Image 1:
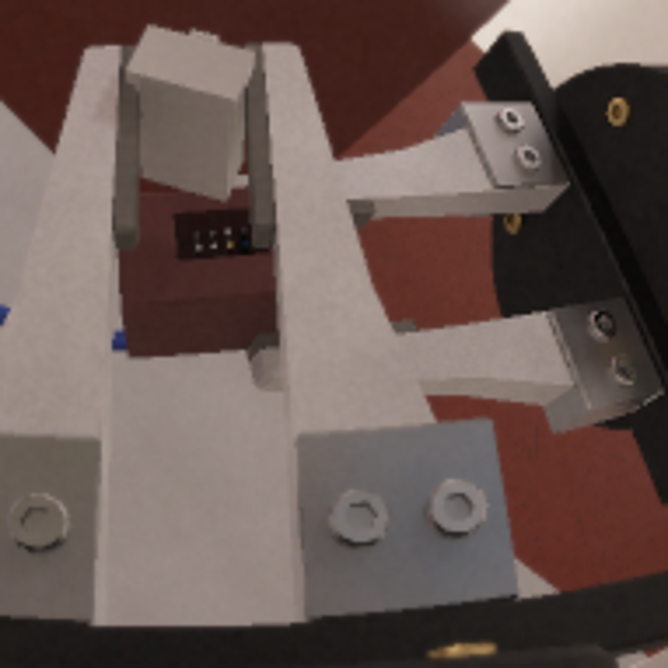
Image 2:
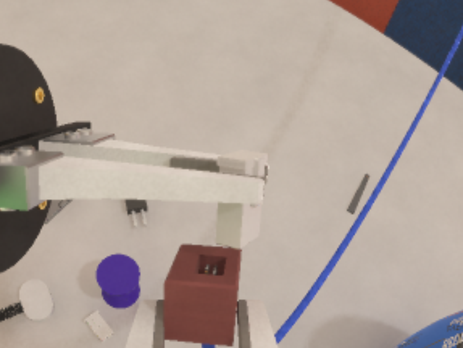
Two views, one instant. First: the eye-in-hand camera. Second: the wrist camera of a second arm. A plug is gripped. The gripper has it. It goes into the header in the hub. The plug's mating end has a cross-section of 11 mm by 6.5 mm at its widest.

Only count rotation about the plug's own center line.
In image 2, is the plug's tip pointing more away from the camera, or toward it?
Away
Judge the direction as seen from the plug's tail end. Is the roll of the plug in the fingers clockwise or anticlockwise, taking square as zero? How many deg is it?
Clockwise, 20°
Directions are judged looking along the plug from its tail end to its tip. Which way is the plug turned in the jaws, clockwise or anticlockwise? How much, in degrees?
Clockwise, 20°
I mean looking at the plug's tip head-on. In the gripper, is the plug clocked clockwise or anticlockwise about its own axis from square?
Anticlockwise
